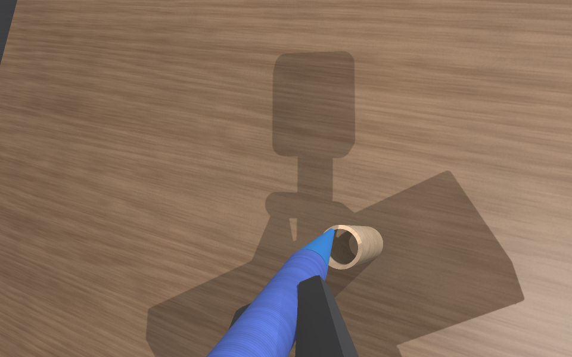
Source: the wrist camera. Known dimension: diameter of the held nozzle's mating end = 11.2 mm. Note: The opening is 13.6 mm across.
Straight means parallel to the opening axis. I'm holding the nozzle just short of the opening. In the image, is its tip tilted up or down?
Up
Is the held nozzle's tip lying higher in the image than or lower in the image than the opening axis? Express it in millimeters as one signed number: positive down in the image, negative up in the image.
-6
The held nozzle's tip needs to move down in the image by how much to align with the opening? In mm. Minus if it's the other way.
6
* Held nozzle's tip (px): (331, 231)
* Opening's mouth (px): (340, 246)
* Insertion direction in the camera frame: [0.38, 0.12, 0.92]
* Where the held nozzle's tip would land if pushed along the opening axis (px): (332, 231)
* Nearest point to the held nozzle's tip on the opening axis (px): (339, 247)
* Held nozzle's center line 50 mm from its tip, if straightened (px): (281, 231)
